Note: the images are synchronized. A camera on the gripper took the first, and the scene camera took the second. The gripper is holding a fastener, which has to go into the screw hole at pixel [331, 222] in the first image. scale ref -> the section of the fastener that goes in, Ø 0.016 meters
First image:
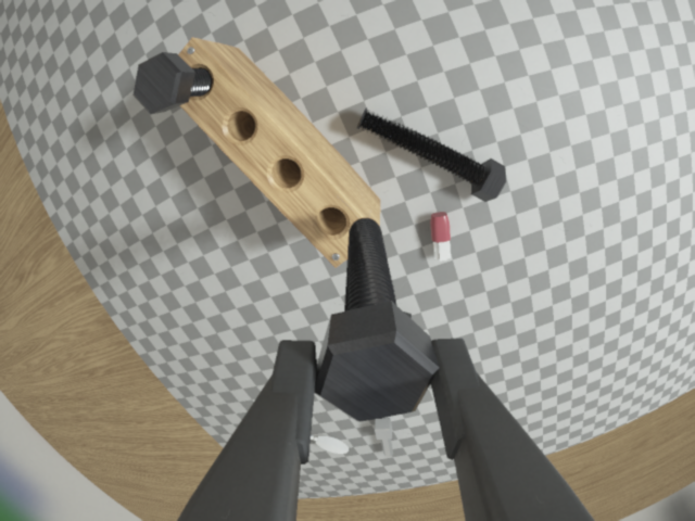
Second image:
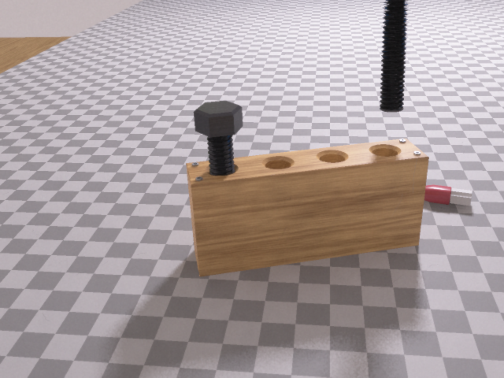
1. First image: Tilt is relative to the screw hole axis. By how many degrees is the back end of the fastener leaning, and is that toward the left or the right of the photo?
3°, toward the right.

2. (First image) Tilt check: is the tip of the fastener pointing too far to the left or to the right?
left

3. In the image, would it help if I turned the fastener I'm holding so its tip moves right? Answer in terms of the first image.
Yes

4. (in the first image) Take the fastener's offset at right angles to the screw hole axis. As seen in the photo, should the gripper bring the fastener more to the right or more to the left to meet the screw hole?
It should bring it more to the left.

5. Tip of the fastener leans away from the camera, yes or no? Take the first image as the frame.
Yes

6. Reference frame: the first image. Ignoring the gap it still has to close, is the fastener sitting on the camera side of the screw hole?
Yes

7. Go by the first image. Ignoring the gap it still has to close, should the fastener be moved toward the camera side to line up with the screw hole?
No

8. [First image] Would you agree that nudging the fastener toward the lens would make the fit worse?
Yes
